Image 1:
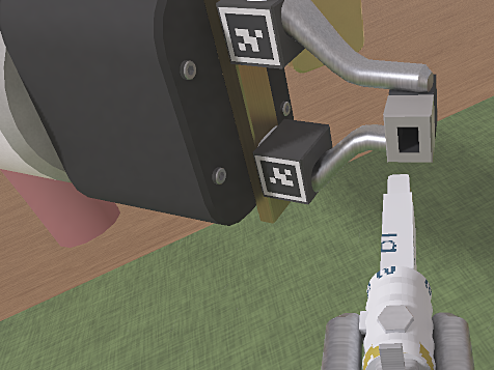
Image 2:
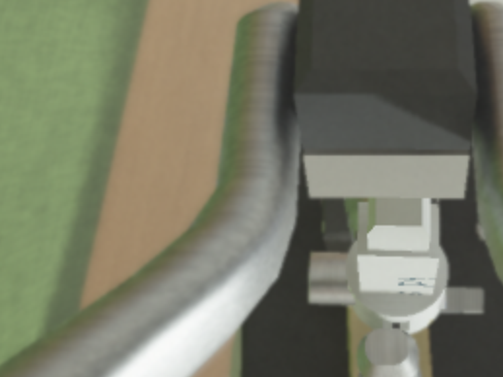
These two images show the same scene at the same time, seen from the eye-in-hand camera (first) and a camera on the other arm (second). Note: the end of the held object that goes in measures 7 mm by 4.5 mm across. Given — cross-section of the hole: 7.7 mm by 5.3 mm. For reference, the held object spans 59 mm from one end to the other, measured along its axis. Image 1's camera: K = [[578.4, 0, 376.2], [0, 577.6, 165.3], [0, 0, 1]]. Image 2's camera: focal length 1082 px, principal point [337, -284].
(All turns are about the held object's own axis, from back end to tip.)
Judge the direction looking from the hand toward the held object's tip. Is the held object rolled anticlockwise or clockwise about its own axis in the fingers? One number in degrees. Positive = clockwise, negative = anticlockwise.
-5

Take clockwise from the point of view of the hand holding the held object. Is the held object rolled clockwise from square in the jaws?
no
